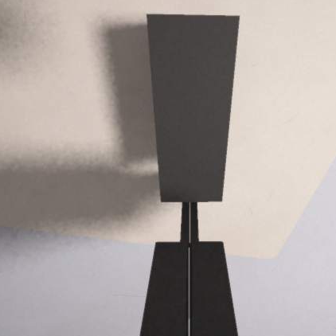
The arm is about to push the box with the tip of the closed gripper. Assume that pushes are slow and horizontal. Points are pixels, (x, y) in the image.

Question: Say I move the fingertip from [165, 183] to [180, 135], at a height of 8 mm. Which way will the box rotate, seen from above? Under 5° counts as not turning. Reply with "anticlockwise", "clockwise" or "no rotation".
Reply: no rotation
